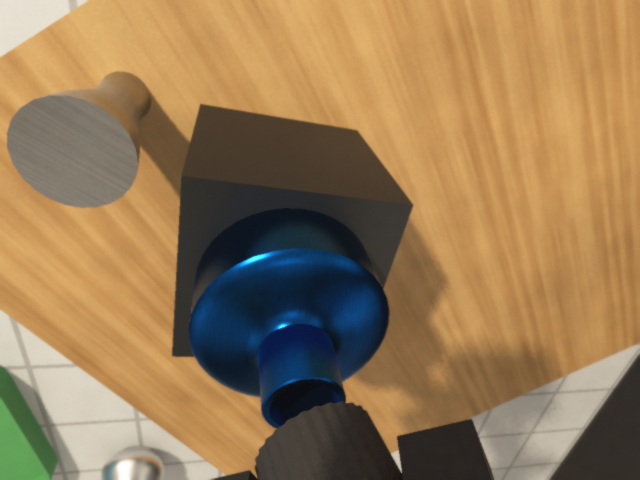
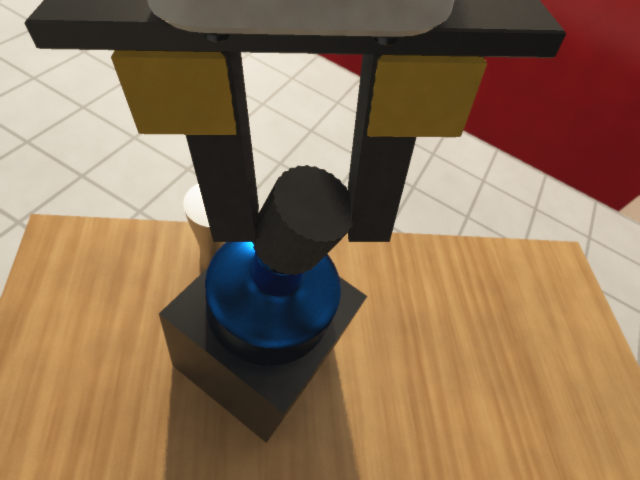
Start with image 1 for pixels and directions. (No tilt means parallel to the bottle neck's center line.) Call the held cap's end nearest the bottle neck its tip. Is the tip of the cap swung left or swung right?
It's swung left.

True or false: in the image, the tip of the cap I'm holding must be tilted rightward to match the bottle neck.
True

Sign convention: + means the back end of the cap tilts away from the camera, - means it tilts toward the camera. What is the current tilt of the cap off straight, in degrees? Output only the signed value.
+2

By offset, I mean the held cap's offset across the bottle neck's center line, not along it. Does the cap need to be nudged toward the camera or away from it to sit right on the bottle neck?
Toward it

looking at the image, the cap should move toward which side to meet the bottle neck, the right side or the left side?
the left side

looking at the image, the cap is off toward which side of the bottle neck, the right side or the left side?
the right side

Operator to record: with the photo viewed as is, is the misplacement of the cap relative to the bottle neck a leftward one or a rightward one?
Rightward
